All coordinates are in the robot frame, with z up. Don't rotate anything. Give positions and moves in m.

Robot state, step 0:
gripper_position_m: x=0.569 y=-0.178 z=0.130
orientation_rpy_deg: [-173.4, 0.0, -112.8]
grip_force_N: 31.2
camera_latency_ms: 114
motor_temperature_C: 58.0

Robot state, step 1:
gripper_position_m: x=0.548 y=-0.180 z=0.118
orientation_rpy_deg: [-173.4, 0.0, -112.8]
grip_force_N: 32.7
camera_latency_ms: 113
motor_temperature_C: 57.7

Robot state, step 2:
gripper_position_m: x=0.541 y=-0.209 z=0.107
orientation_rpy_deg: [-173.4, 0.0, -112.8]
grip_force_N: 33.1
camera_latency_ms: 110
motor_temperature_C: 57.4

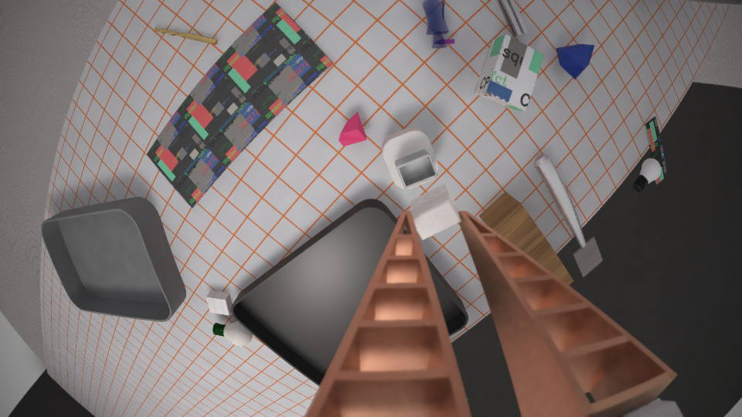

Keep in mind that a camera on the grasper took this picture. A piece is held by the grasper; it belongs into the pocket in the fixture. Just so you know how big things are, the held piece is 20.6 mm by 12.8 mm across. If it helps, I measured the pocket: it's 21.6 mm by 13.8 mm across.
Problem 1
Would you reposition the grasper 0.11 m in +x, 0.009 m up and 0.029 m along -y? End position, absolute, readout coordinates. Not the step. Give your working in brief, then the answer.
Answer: Now at x=0.541 y=-0.209 z=0.107
Move by x=0.110 y=-0.029 z=0.009
x: 0.541 + 0.110 = 0.651
y: -0.209 - 0.029 = -0.238
z: 0.107 + 0.009 = 0.116
Final answer: x=0.651 y=-0.238 z=0.116
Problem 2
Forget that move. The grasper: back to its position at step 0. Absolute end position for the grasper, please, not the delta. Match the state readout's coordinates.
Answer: x=0.569 y=-0.178 z=0.130
